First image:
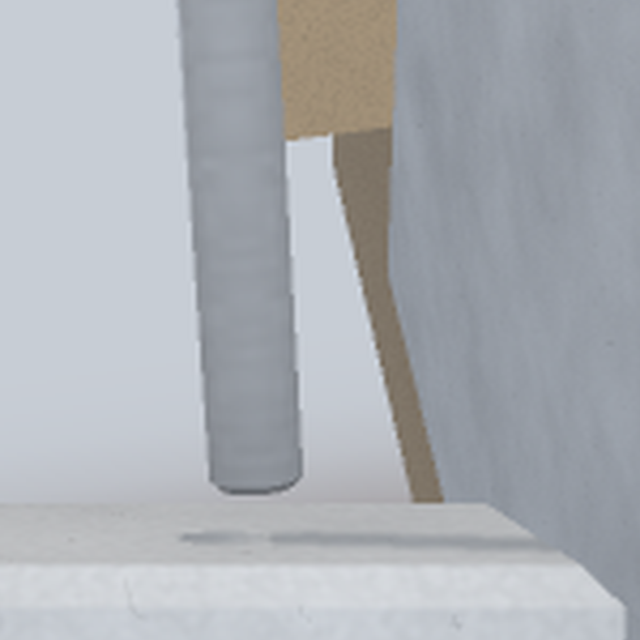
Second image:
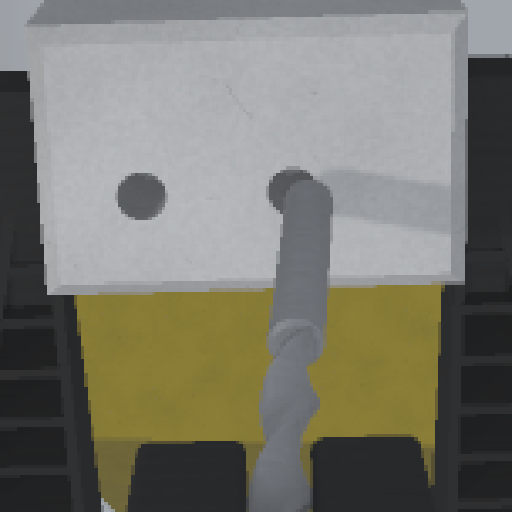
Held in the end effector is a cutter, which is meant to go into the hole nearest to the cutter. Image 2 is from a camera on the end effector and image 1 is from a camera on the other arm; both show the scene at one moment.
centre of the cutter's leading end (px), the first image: x=256, y=485
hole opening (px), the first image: x=225, y=538
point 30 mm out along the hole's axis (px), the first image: x=228, y=6
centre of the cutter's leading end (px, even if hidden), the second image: x=309, y=199
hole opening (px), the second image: x=292, y=192
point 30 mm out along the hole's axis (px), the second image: x=300, y=283
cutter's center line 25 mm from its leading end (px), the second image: x=298, y=312
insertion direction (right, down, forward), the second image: [0.00, -0.32, 0.95]
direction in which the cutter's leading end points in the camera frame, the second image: [0.07, -0.47, 0.88]
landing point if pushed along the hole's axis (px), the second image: x=308, y=191
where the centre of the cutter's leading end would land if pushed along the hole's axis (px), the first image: x=256, y=537
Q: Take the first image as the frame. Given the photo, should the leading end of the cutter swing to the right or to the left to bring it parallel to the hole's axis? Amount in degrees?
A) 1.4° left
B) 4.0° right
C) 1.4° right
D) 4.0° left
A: D
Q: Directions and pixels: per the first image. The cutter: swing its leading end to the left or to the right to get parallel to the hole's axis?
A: left
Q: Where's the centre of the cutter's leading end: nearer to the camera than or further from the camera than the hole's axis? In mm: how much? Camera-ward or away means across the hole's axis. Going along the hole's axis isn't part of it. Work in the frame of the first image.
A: 0.1 mm further
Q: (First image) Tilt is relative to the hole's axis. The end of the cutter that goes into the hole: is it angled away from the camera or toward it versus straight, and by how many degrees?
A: Away from the camera, 9.4°
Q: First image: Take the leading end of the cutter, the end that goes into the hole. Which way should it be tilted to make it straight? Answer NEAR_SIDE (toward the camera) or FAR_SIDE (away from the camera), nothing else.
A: NEAR_SIDE
